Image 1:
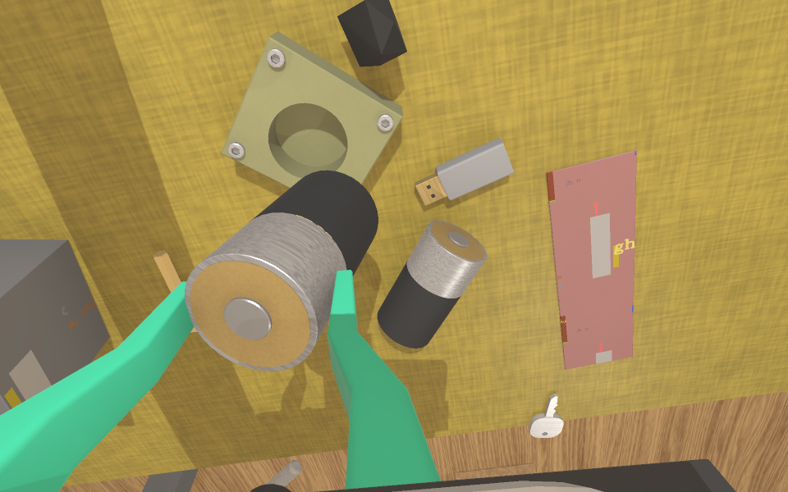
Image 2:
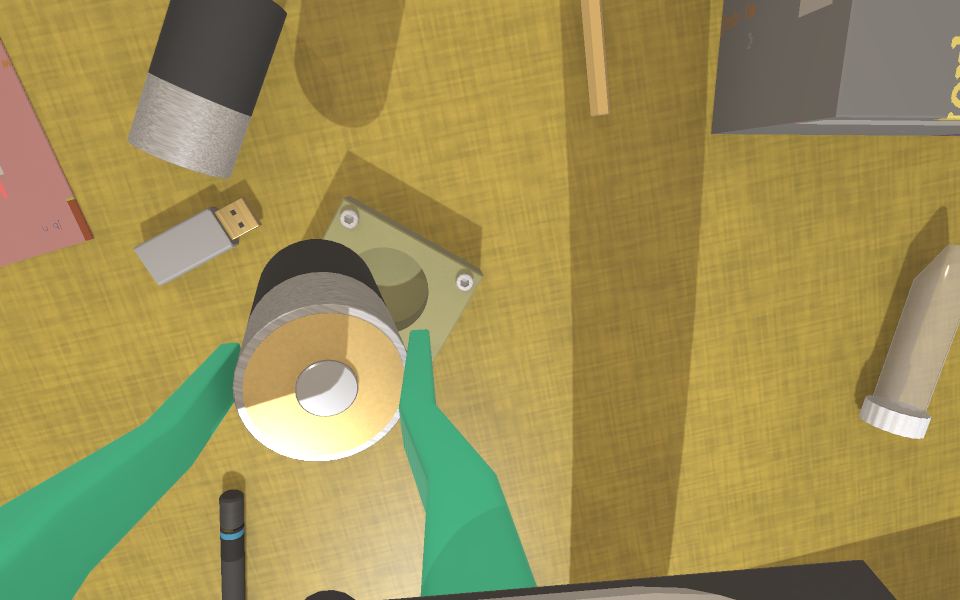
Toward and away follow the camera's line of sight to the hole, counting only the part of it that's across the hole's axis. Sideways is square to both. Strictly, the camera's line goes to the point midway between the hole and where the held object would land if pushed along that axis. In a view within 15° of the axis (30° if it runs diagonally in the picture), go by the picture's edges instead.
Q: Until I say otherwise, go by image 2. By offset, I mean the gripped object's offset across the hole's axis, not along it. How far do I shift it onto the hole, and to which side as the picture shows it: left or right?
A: 15 mm to the right
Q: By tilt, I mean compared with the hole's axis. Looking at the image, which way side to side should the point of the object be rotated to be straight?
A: Right
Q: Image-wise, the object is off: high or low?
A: High
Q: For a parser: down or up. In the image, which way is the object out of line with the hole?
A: up
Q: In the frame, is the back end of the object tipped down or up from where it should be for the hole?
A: down
